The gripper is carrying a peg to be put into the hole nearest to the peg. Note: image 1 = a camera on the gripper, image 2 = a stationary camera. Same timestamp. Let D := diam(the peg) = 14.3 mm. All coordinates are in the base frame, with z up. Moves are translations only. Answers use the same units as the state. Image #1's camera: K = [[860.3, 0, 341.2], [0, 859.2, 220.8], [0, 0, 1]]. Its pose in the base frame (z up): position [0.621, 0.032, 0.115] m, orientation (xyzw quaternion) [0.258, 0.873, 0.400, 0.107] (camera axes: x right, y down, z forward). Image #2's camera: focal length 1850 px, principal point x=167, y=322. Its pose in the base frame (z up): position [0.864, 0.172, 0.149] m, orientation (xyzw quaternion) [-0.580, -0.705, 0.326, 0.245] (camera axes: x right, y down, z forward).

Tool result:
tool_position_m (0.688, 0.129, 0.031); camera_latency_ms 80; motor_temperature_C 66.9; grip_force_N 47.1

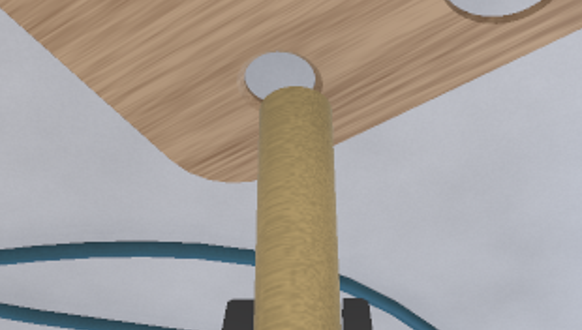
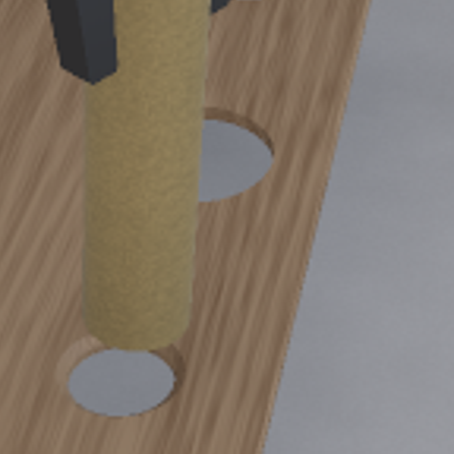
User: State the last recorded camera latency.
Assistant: 80 ms

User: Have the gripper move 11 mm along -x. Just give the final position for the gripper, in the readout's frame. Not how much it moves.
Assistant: (0.677, 0.129, 0.031)

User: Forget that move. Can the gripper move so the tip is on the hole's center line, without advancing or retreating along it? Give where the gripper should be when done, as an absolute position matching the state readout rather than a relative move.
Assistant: (0.691, 0.127, 0.031)
